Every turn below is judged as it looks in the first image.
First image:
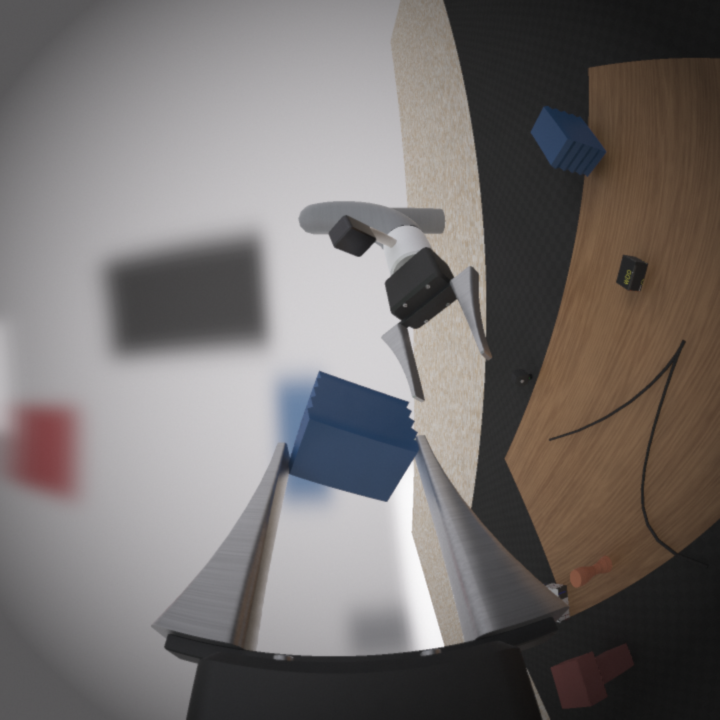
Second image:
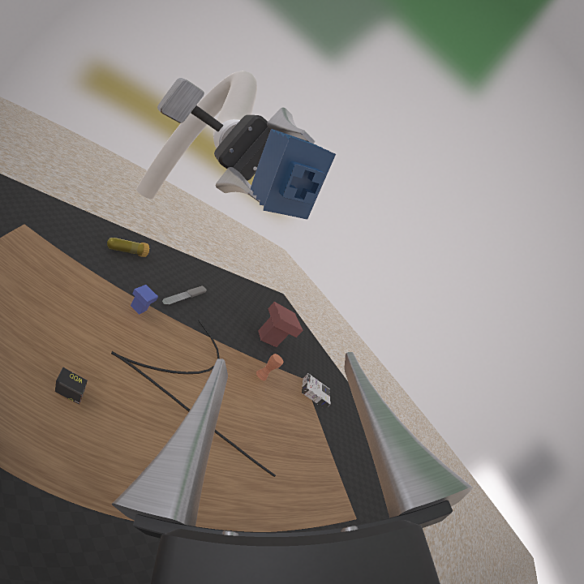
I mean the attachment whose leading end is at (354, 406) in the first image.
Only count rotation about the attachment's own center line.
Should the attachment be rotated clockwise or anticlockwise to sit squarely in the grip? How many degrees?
Anticlockwise, 23.5 degrees

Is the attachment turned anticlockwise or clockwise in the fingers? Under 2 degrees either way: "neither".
Clockwise

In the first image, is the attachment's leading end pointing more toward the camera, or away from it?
Away
